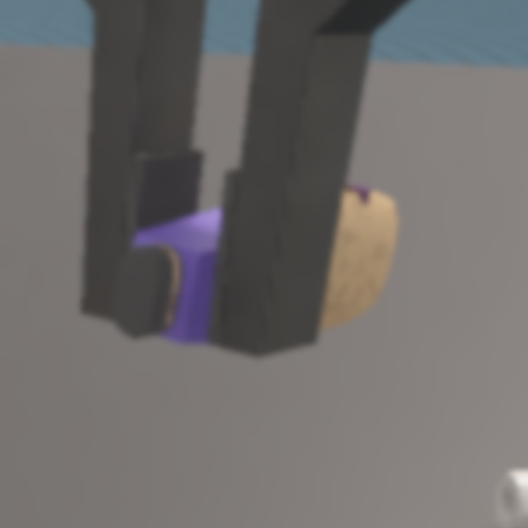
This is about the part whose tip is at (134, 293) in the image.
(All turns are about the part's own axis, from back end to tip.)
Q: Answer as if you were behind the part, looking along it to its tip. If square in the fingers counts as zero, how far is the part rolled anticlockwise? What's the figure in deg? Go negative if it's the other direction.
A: 4
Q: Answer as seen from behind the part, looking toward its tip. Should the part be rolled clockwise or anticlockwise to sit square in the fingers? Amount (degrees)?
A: 4° clockwise
